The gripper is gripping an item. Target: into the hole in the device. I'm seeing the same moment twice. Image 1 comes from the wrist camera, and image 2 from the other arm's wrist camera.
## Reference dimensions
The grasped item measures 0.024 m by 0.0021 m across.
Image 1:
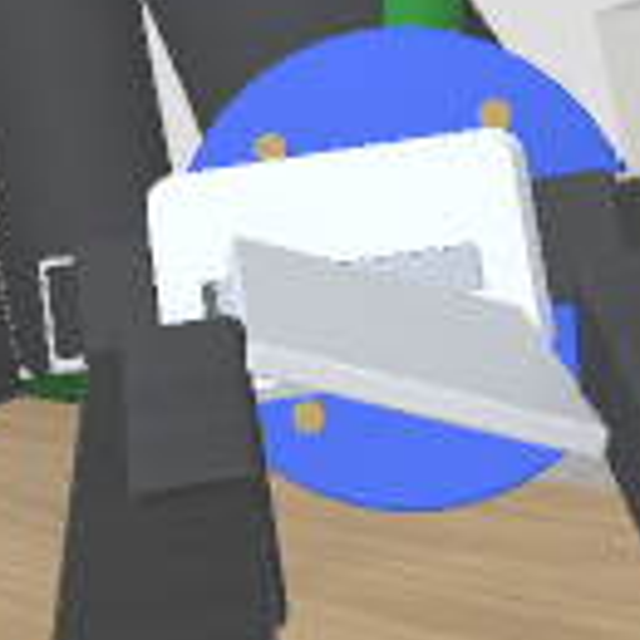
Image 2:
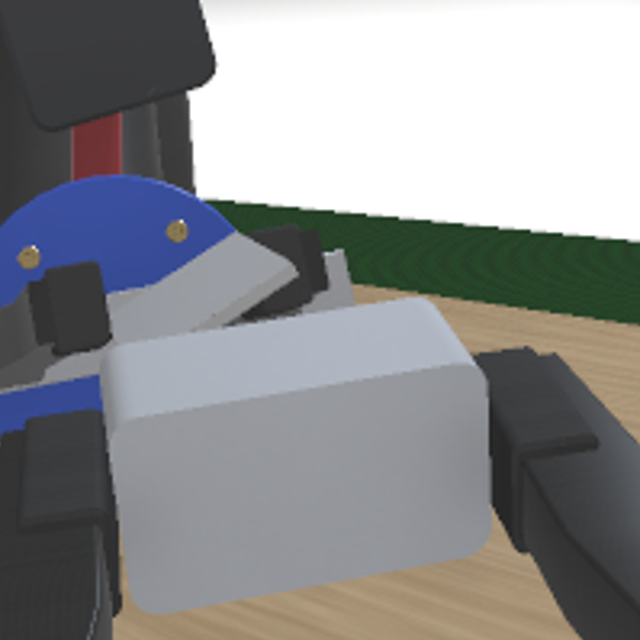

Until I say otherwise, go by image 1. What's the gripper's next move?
Swing the item's rear end 7° to the left and 13° toward the top of the picture, pivoting on its leading end. Turn it 23° anticlockwise, as seen from its rear end. Shift the item 3.5 mm to the left. Then slide it straight in.
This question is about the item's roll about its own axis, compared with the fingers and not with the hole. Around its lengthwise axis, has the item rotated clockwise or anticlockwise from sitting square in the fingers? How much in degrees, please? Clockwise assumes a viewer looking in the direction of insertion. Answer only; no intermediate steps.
23° clockwise
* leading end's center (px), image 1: (374,282)
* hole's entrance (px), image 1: (342,286)
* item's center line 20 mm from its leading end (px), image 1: (405,351)
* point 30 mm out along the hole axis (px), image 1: (328,289)
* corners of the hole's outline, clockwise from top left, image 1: (200,283), (477,242), (485,289), (206,330)
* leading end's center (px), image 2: (217,320)
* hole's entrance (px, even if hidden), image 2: (283,418)
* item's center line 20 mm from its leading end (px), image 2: (188,293)
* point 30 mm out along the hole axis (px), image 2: (238,299)
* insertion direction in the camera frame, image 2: [0.15, 0.33, -0.93]
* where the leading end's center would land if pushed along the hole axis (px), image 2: (251,423)
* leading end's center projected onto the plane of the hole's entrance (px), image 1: (379,280)
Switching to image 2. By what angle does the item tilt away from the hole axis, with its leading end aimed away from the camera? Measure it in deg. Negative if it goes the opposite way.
-13
